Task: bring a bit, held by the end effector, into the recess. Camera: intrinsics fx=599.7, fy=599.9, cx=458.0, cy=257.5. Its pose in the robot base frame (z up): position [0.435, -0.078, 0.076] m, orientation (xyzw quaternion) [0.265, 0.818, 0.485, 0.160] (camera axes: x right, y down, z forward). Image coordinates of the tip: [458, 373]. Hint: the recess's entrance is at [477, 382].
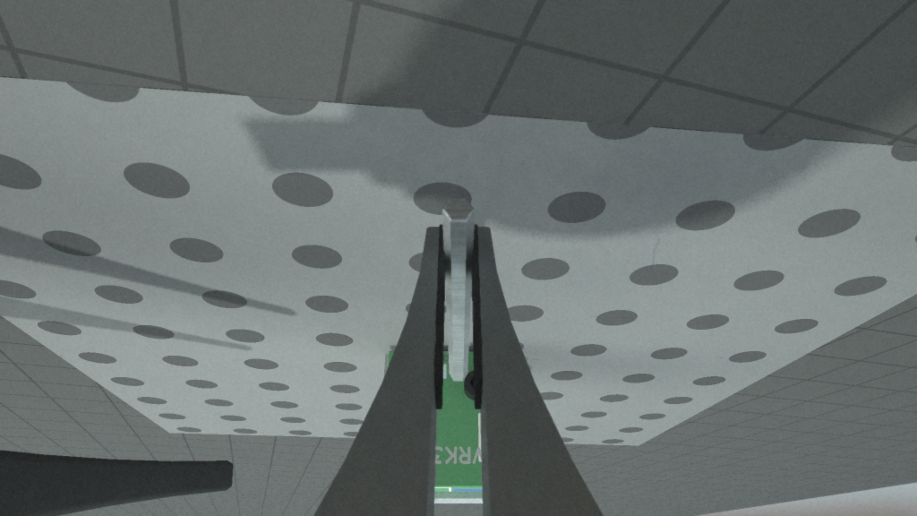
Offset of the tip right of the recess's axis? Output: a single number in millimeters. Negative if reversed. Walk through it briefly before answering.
Tip at [458, 373], recess at [477, 382]
Gap along the axis ≈ 42.4 mm
Pushed straight in, it lands at [458, 412]
Its miss has a component of 17.5 px left
Scale that way ≈ 2.96 px/mm
Offset = 17.5 / 2.96 = 5.9 mm
Answer: -5.9

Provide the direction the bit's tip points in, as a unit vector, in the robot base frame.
[0.59, 0.81, 0.00]

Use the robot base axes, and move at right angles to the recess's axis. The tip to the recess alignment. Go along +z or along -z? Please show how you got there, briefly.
Move right ≈ 5.9 mm, along [-0.81, 0.59, 0.05]
Move farther from the camera ≈ 10.7 mm, along [-0.04, 0.03, -1.00]
z: 5.9 × 0.05 + 10.7 × -1.0 = -10.4 mm
Answer: -z

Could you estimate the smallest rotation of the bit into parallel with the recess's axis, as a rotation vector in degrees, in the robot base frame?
[0, 0, 0]

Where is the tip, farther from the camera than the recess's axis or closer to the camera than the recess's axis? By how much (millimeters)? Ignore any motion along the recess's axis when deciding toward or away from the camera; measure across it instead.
10.7 mm closer

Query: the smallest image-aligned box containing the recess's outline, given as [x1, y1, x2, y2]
[470, 376, 485, 389]

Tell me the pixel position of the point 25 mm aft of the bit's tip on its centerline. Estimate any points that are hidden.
[458, 341]

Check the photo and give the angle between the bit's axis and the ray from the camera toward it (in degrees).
18

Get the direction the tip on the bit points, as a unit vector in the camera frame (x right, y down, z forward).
[0.00, 0.48, 0.88]

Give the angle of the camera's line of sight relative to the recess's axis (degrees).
17
